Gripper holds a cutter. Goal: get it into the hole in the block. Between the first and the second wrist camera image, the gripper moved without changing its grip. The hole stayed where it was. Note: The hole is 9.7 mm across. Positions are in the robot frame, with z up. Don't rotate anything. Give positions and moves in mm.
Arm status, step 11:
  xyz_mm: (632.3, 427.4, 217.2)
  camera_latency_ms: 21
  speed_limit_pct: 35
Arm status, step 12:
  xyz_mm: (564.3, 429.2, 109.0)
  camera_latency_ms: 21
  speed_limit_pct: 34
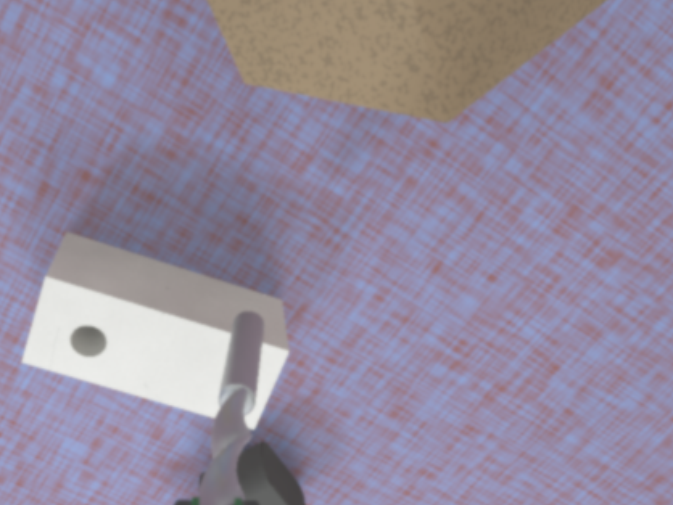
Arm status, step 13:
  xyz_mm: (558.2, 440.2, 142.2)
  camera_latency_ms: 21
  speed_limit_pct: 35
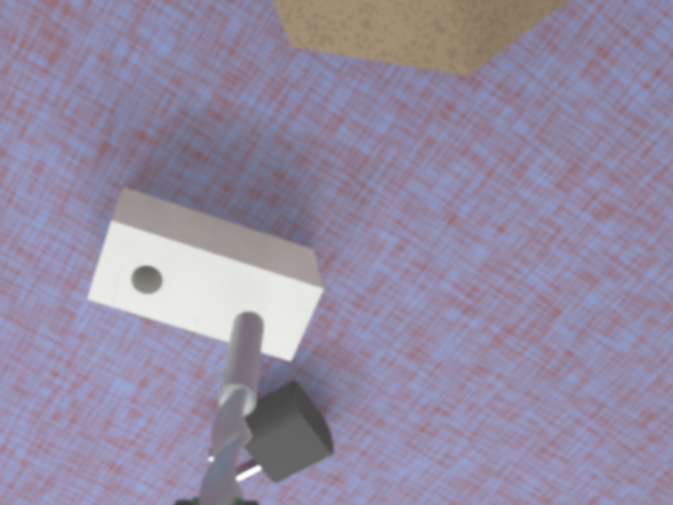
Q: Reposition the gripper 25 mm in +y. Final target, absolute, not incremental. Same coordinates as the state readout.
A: (558.2, 465.2, 142.2)
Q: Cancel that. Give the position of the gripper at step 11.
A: (632.3, 427.4, 217.2)
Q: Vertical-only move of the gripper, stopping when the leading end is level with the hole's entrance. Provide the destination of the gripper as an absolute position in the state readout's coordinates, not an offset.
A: (558.2, 440.2, 106.0)
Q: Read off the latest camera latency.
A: 21 ms
